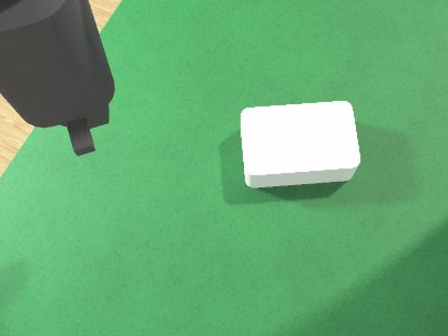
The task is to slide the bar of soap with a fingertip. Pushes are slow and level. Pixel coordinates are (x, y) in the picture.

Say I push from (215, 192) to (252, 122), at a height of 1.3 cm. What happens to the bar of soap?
It slides, and turns clockwise by about 25° (seen from above).
